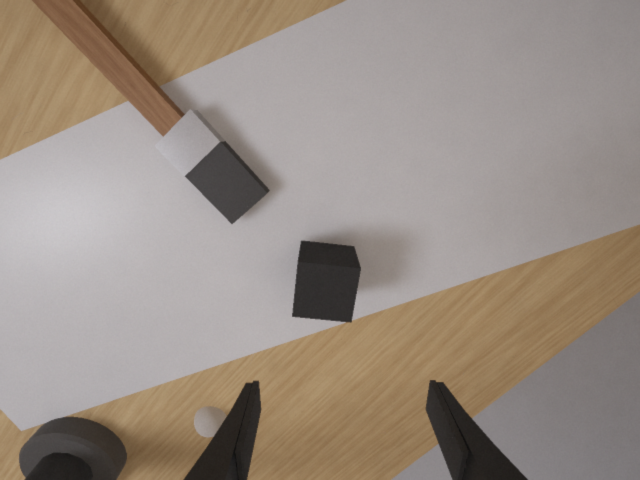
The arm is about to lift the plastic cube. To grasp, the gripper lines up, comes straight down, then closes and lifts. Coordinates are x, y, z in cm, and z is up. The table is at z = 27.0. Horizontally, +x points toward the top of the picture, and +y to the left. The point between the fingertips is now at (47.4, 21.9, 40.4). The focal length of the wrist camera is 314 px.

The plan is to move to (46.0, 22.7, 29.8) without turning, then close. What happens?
It's held firmly, and lifts cleanly.
